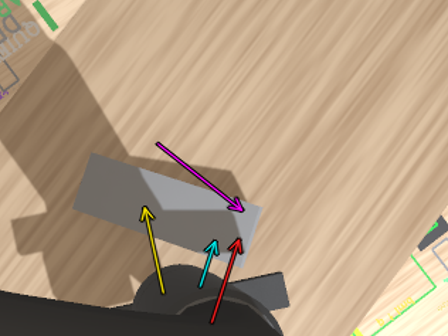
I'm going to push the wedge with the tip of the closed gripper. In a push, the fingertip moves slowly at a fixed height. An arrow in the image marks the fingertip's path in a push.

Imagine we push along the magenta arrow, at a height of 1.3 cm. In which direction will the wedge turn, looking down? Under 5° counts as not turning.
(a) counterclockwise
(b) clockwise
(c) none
b
